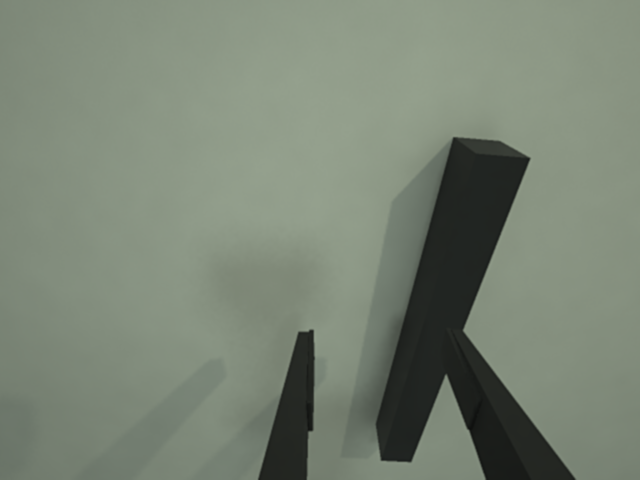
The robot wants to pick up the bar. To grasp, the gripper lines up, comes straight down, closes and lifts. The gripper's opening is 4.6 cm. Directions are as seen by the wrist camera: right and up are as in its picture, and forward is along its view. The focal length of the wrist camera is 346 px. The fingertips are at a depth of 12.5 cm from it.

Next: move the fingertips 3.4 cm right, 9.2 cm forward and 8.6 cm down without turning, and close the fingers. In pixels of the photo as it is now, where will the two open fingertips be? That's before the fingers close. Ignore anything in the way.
(371, 436) and (445, 435)

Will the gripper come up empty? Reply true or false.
false
